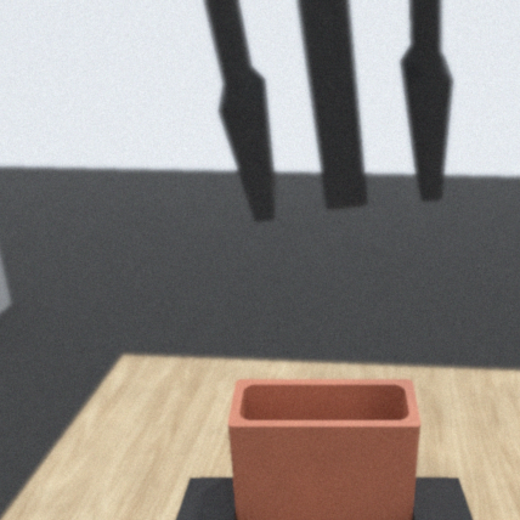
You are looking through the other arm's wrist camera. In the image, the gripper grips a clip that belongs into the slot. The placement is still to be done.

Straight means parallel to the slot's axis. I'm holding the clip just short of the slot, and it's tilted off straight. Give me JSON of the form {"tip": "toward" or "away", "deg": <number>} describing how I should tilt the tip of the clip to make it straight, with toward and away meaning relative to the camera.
{"tip": "toward", "deg": 14.1}

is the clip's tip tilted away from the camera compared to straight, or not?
yes

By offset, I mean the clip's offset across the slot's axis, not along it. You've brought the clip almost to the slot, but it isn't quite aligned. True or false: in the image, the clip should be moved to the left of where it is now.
True

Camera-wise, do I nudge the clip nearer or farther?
farther

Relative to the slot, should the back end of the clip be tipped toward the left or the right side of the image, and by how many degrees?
Toward the right side, 6.8 degrees

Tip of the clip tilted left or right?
Right

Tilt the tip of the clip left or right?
Left
